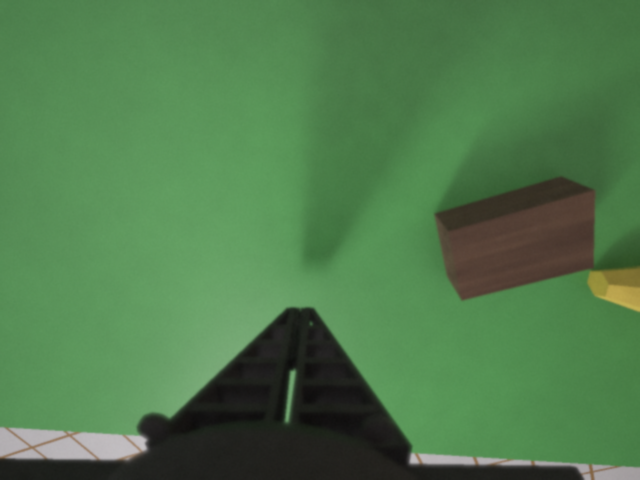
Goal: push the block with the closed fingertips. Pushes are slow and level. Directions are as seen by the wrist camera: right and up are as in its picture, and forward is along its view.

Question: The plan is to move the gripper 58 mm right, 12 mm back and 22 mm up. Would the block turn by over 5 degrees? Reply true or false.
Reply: false

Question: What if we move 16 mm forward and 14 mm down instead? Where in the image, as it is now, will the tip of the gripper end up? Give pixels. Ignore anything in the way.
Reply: (303, 339)

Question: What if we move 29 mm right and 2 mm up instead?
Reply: (387, 304)

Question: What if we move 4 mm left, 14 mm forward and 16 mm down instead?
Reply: (291, 347)

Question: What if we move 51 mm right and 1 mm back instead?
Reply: (451, 312)
